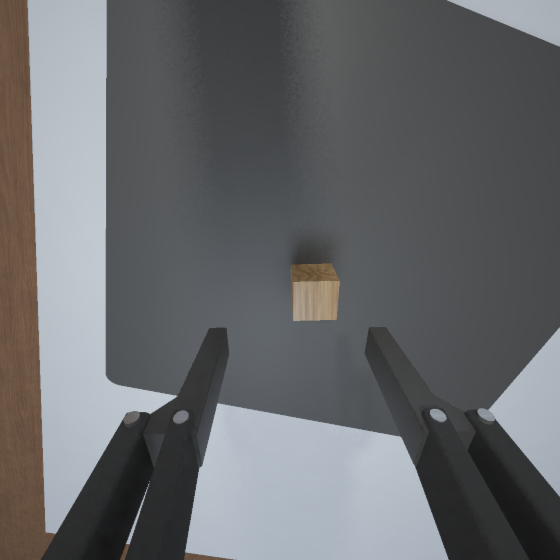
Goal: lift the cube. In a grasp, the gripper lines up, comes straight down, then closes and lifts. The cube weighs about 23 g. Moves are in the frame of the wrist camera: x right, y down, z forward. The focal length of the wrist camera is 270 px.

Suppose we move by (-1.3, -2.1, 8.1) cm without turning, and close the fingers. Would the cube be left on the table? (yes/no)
yes

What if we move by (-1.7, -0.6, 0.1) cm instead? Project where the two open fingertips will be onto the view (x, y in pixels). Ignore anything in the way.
(194, 329) and (331, 329)

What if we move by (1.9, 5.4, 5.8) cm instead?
(270, 399) and (366, 398)
